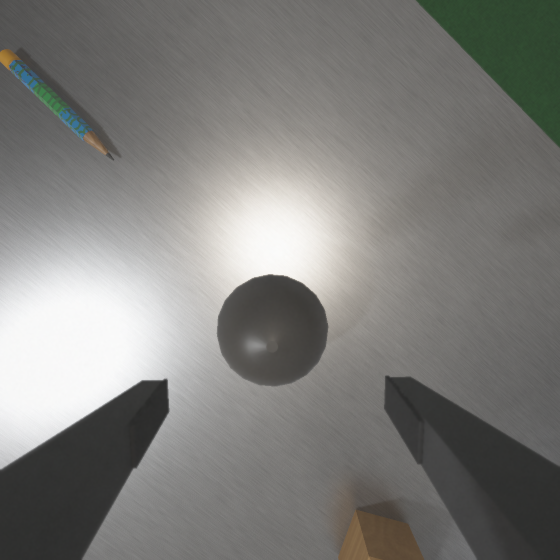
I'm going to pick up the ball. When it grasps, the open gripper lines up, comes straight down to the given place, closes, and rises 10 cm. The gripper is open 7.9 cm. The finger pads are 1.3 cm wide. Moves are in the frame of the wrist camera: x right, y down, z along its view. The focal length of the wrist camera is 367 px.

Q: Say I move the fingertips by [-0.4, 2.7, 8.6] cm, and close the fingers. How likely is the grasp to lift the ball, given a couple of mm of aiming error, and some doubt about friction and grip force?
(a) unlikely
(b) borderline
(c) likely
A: a

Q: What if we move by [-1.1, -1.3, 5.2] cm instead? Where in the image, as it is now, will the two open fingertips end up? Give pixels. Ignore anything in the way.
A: [177, 337] and [333, 335]

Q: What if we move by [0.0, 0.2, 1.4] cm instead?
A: [179, 388] and [374, 386]
